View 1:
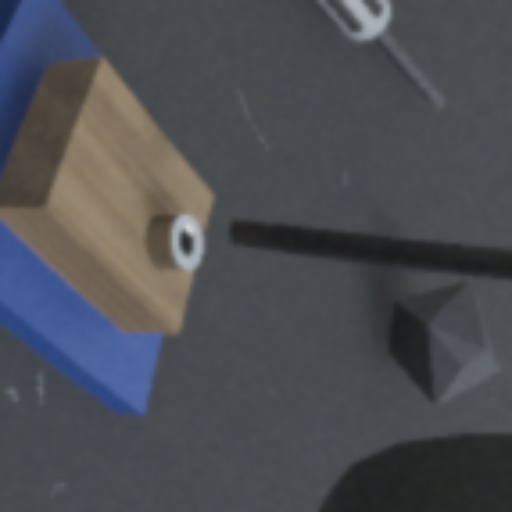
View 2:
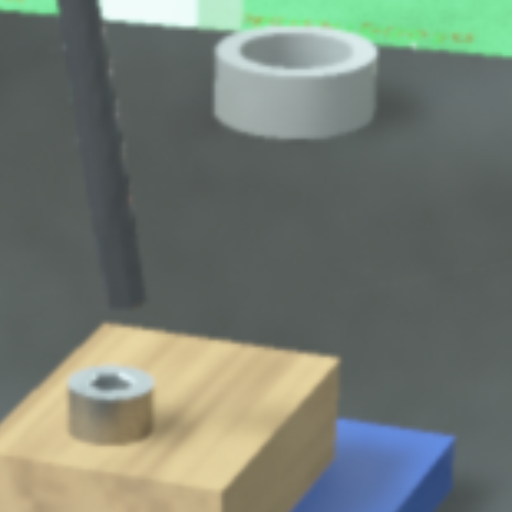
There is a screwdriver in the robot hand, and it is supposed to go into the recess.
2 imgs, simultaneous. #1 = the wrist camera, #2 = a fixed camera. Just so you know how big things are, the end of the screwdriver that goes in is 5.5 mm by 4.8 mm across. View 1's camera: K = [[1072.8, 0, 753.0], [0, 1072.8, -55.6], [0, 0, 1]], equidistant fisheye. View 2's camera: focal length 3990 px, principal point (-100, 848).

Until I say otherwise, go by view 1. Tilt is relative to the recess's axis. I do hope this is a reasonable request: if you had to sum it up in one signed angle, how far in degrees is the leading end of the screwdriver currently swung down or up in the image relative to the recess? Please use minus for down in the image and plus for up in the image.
+8°
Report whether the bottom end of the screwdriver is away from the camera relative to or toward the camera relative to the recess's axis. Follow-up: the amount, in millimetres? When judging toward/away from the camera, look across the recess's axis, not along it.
1.3 mm away
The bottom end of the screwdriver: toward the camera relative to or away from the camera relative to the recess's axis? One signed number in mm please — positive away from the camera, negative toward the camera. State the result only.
1.3
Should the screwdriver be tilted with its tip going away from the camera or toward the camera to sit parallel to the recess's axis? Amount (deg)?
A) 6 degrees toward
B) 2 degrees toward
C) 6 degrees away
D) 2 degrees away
A
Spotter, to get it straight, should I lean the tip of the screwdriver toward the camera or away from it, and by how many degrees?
Toward the camera, 6°
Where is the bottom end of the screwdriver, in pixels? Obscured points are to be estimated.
(235, 231)
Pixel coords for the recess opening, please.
(187, 242)
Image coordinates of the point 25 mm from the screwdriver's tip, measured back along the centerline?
(340, 246)
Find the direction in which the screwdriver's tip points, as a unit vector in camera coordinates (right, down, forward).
[-0.98, 0.01, 0.18]
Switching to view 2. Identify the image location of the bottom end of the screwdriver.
(126, 305)
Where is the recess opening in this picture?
(110, 382)
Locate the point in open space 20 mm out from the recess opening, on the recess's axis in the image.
(112, 237)
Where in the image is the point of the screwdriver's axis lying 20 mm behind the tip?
(102, 155)
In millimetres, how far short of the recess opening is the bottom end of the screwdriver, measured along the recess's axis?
11.1 mm
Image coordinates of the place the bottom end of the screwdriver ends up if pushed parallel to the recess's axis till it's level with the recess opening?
(125, 384)
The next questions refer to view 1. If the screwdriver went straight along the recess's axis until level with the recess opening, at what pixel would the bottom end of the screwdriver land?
(190, 233)
